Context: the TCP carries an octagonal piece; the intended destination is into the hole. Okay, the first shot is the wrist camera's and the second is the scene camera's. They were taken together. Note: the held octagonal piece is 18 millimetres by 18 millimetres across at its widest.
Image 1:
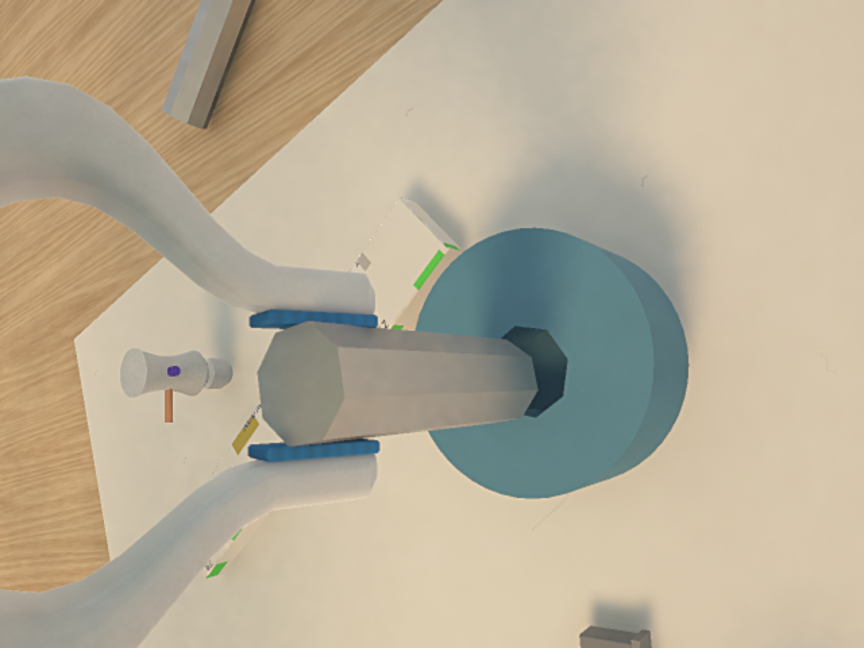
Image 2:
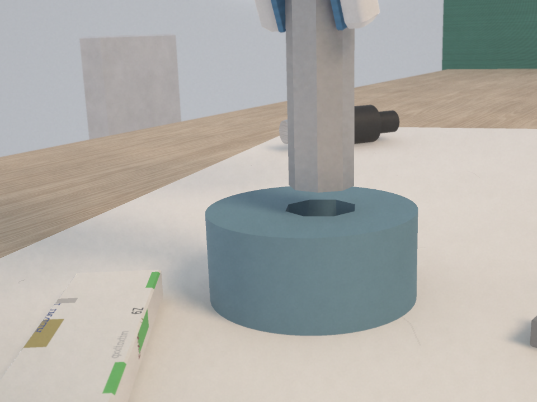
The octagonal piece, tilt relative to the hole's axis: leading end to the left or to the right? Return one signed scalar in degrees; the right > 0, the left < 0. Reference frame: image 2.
0
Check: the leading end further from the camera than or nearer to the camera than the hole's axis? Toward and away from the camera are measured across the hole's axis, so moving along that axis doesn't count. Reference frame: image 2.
Nearer
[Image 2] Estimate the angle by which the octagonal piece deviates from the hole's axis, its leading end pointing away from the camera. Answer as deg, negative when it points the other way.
0
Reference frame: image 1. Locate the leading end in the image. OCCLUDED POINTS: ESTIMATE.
(499, 381)
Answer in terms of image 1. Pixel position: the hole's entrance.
(525, 371)
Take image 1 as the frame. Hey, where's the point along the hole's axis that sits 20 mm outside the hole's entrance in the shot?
(481, 370)
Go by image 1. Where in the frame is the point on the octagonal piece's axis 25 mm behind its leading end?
(437, 382)
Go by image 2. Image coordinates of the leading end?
(321, 185)
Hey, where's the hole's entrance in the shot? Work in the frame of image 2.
(320, 207)
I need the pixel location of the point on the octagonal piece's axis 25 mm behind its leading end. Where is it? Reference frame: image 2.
(320, 100)
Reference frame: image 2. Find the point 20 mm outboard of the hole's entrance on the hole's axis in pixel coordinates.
(319, 142)
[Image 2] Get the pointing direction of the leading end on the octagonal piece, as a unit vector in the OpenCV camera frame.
[0.03, 0.97, 0.24]
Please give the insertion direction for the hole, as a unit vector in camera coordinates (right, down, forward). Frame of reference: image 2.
[0.04, 0.97, 0.24]
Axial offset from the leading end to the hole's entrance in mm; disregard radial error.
7.7 mm
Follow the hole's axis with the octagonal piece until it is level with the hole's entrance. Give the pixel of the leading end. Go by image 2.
(321, 210)
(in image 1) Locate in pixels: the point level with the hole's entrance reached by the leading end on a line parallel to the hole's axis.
(516, 381)
